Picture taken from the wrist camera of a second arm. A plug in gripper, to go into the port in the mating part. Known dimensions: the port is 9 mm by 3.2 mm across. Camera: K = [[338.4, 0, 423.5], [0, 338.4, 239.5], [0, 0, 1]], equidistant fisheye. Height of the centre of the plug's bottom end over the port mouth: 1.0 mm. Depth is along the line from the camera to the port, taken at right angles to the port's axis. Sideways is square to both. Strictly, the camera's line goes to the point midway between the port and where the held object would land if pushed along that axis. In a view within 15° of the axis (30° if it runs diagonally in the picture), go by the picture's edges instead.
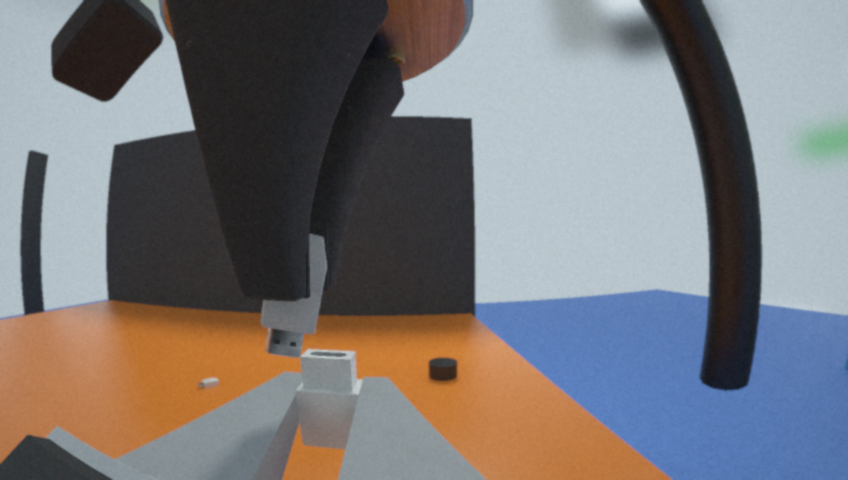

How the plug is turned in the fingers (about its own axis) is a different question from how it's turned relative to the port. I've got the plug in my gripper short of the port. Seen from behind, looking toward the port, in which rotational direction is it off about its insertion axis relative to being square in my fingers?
Counter-clockwise

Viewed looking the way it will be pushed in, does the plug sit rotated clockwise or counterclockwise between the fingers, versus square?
counterclockwise

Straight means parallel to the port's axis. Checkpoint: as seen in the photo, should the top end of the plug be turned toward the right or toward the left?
left

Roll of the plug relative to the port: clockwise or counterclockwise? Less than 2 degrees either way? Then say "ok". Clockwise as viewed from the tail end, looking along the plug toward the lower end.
counterclockwise

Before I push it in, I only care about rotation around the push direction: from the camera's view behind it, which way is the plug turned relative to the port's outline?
Counterclockwise

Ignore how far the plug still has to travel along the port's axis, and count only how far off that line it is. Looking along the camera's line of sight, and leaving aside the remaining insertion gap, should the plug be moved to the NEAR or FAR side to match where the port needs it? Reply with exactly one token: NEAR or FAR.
FAR

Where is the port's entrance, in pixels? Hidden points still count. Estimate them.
[328, 354]

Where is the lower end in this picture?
[283, 354]

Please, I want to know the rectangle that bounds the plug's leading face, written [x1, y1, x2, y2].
[265, 350, 300, 358]

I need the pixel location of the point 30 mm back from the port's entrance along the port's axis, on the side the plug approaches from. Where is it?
[324, 226]

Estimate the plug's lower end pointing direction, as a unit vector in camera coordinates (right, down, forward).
[-0.21, 0.98, -0.03]

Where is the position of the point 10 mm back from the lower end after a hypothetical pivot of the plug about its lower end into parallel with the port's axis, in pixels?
[279, 311]

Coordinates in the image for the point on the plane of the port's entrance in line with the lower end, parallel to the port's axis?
[283, 358]
